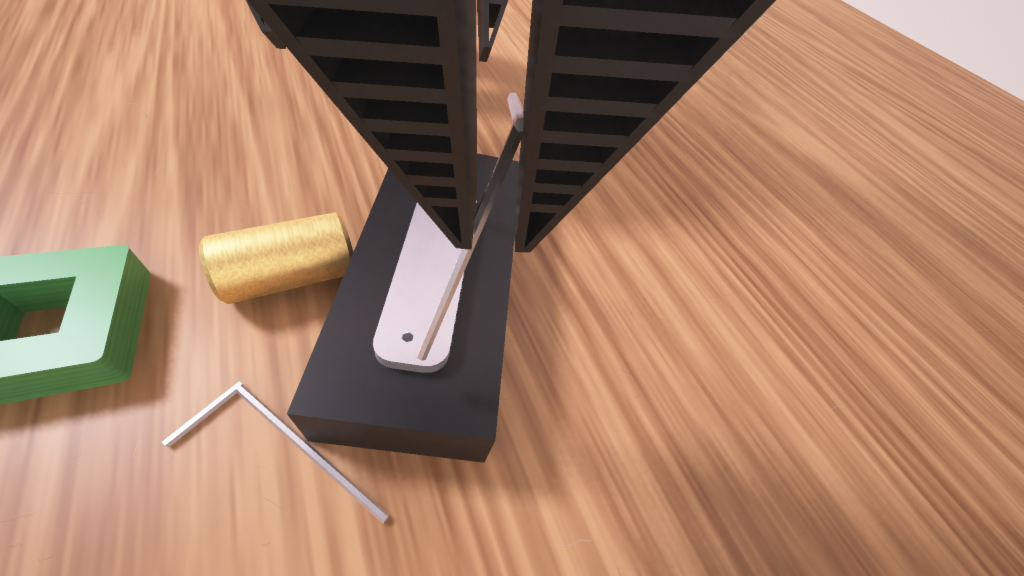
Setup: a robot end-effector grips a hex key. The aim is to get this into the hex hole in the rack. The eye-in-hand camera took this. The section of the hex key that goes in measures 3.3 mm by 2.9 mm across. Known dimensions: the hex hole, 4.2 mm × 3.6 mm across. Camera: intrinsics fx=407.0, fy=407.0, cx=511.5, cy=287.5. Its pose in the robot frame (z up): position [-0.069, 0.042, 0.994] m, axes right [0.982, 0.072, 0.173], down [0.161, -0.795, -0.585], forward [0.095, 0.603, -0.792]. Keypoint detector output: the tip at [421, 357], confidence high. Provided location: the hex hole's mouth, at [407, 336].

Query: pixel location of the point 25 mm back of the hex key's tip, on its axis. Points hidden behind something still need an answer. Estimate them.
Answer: [446, 298]
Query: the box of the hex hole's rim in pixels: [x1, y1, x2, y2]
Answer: [402, 332, 413, 341]
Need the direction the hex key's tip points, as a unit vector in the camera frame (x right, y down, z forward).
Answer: [-0.40, 0.76, 0.51]
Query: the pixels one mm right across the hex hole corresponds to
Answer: 2.9
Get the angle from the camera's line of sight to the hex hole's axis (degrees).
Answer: 29
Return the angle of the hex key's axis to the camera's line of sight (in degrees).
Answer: 45
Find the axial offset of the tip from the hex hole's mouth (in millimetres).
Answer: 10.7
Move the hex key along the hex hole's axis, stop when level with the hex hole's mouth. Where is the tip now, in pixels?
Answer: [421, 371]
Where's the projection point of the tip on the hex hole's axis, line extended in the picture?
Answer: [406, 321]
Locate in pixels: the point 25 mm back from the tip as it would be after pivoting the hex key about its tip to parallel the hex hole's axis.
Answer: [421, 315]
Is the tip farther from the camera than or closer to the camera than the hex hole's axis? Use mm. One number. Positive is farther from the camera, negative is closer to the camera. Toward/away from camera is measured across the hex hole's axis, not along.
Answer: -13.8
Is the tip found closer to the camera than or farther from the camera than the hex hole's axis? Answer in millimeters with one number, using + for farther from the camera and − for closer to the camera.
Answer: -13.8
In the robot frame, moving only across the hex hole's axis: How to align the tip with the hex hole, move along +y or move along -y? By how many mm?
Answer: 12.3 mm +y
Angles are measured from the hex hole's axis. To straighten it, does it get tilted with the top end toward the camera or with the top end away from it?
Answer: Top toward
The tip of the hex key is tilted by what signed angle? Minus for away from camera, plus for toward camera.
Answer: +16°
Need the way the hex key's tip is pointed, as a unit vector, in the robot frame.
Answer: [-0.22, -0.33, -0.92]
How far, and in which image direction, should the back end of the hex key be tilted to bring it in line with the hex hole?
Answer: 17° to the left
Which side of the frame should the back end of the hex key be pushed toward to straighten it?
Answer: Left
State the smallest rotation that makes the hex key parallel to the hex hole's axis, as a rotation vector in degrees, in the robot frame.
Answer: [19, -13, 0]
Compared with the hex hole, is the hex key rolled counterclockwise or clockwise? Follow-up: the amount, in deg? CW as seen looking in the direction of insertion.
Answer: Can't tell exactly from this view: probably between 3° clockwise and 26° counterclockwise. A closer look or another angle would help.
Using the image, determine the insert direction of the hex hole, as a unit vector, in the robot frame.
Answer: [0.00, 0.00, -1.00]
